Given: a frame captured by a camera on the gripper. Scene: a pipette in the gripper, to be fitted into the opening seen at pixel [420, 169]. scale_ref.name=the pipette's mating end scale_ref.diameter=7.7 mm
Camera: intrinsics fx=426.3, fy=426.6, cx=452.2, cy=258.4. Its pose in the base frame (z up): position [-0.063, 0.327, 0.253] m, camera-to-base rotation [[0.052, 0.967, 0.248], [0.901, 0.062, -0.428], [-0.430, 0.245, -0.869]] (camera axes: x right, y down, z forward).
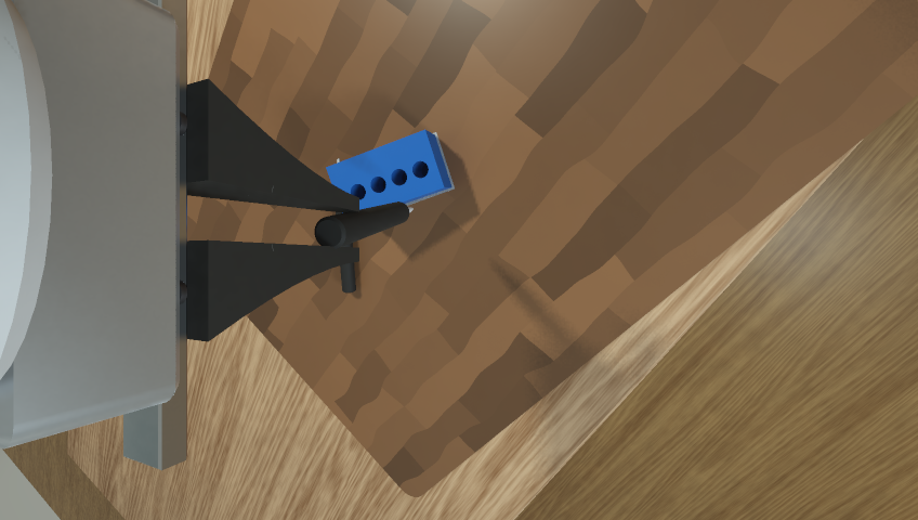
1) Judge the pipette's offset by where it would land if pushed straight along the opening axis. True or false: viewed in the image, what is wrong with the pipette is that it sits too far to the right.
True

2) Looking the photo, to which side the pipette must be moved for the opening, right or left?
Left

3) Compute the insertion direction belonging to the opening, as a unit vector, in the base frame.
[0.09, -0.28, -0.96]

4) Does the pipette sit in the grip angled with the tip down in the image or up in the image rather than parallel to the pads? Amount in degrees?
up, 11°

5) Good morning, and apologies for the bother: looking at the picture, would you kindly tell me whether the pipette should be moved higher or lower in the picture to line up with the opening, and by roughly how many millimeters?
Higher, by 22 mm

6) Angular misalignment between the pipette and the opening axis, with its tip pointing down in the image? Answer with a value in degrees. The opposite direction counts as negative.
-1

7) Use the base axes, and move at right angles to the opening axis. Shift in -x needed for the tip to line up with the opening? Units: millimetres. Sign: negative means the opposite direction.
22

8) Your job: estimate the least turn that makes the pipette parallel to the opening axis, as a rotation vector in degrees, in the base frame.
[0, -1, 0]
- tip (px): (411, 208)
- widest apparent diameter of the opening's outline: 17 px
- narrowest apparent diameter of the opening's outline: 16 px
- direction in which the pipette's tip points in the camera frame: [0.17, -0.19, 0.97]
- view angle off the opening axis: 14°

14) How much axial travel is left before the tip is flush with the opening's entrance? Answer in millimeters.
Hard to tell from nearly end-on: probably 19 to 46 mm. A side view would settle it.
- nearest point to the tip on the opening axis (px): (409, 168)
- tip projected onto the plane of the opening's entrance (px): (422, 206)
